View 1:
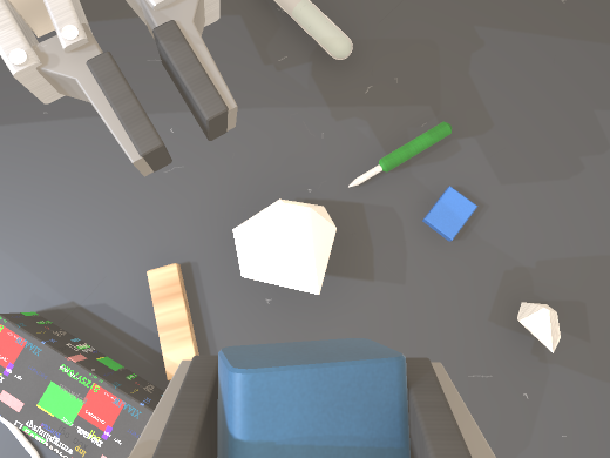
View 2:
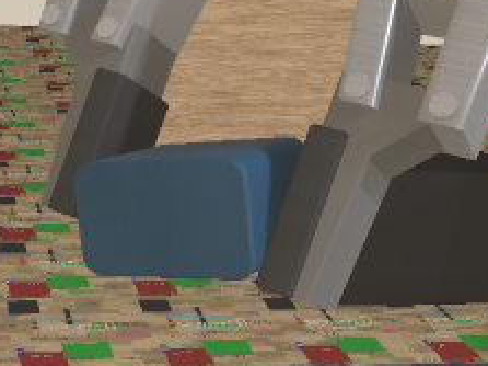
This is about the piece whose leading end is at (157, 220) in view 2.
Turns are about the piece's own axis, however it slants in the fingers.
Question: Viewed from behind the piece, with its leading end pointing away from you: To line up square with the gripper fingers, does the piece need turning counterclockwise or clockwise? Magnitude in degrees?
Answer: counterclockwise, 18°

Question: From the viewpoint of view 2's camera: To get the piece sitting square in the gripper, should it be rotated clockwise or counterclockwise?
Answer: clockwise
